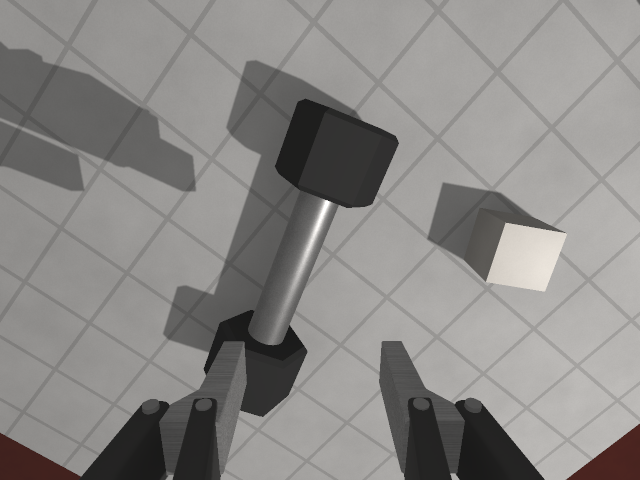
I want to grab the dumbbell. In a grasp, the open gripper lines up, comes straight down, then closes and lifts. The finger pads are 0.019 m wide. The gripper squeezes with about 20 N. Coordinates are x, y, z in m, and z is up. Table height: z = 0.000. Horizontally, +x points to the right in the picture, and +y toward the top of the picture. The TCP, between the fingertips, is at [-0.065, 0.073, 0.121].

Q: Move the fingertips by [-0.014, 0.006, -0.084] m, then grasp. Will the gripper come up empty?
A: Yes.
